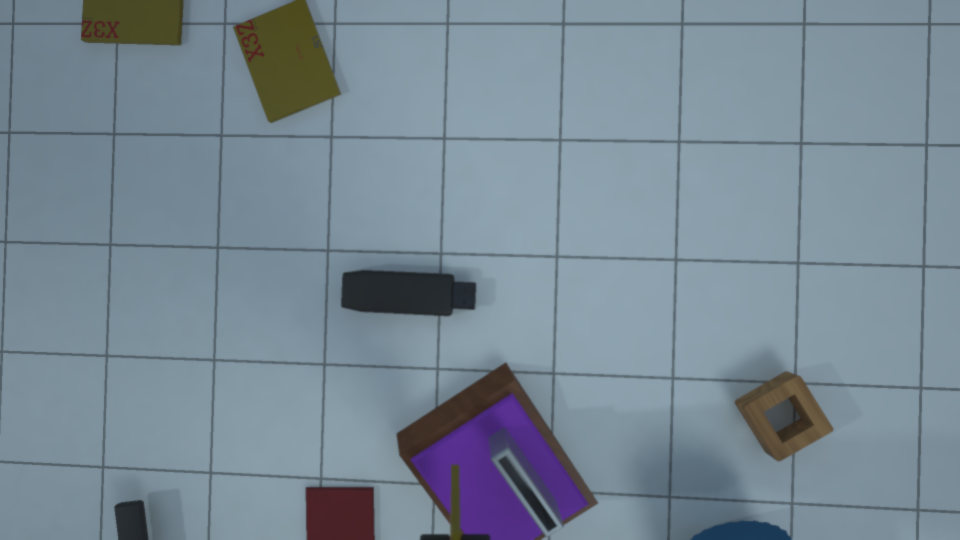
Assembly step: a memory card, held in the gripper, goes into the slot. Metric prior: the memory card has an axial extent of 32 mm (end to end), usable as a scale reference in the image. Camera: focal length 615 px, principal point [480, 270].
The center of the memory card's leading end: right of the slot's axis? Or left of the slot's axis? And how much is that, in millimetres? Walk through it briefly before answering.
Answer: Leading end at [454, 506], slot at [527, 493]
Gap along the axis ≈ 1.3 mm
Pushed straight in, it lands at [454, 504]
Its miss has a component of 74.1 px left
Scale that way ≈ 3.73 px/mm
Offset = 74.1 / 3.73 = 19.9 mm
Answer: left, 19.9 mm

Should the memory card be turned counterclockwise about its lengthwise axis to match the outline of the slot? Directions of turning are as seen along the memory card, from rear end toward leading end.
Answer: yes

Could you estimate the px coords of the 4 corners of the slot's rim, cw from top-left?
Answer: [497, 460], [507, 454], [557, 526], [548, 532]

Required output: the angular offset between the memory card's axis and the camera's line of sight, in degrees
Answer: 29 degrees

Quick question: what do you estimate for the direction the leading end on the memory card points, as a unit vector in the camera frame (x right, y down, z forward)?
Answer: [-0.04, -0.14, 0.99]

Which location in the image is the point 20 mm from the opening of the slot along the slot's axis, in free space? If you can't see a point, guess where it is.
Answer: [537, 536]
